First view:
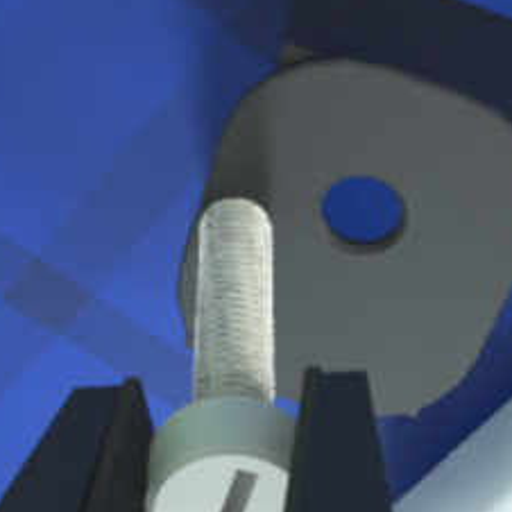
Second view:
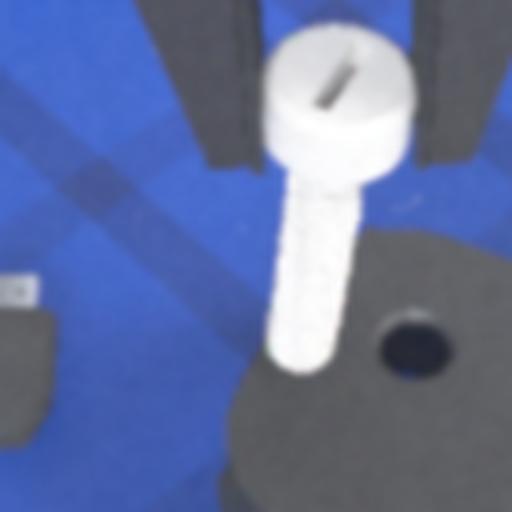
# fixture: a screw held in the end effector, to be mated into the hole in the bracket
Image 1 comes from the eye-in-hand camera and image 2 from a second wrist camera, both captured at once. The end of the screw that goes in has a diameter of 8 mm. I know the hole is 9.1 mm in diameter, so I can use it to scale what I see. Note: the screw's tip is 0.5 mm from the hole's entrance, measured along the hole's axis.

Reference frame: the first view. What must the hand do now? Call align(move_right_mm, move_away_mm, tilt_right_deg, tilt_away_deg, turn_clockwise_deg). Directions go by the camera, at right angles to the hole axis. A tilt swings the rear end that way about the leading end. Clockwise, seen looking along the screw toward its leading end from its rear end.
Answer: align(13.8, -3.8, -5, 2, 0)
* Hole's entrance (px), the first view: (360, 215)
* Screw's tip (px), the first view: (236, 226)
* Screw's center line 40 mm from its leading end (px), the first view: (232, 445)
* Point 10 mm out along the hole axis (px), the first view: (356, 263)
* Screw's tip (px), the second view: (300, 344)
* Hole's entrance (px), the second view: (414, 345)
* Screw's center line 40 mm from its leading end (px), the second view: (332, 140)
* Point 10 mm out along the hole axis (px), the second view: (418, 301)
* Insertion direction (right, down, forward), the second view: [-0.01, 0.60, 0.80]
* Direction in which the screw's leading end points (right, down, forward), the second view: [-0.11, 0.60, 0.79]
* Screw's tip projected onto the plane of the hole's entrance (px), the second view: (300, 346)
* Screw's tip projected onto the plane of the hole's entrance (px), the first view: (236, 224)

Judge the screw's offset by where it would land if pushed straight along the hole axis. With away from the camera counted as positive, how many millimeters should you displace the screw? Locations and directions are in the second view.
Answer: 1 mm

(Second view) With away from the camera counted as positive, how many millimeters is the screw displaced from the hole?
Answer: -1 mm

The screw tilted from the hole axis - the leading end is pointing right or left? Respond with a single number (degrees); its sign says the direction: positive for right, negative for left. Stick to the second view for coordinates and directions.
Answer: -6

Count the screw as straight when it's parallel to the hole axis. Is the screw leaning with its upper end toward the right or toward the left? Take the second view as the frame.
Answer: Its upper end is leaning toward the right.
